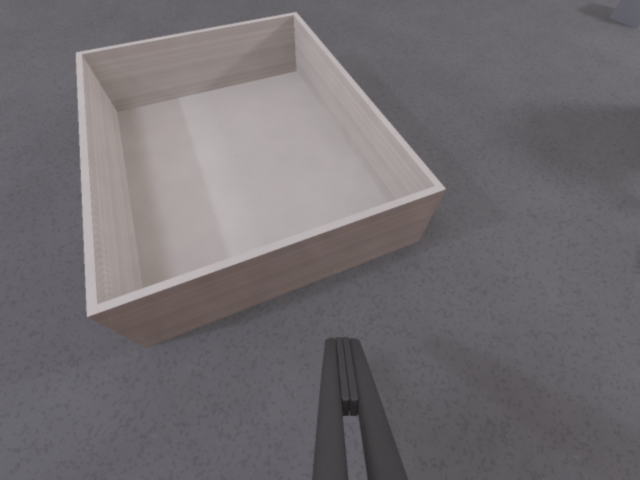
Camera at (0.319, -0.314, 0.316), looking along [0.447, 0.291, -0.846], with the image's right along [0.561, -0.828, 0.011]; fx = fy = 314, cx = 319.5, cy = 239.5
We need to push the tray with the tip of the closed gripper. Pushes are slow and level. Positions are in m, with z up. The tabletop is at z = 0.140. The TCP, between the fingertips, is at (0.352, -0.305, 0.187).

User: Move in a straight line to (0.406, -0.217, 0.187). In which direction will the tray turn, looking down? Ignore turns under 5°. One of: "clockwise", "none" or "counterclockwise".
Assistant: none
